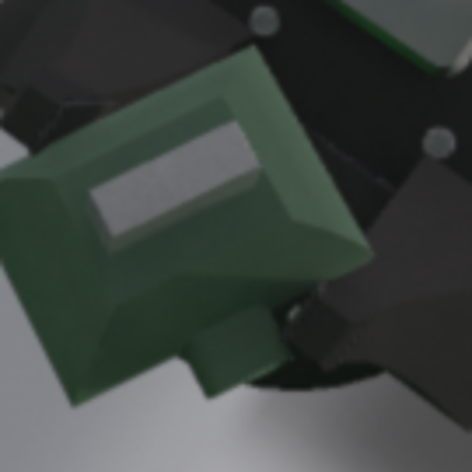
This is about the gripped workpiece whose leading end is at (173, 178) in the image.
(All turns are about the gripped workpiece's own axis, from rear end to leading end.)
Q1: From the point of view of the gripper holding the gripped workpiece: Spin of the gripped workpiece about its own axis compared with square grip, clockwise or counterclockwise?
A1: counterclockwise
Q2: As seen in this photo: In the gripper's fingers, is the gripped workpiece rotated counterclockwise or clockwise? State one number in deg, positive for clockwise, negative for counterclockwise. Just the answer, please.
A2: 25
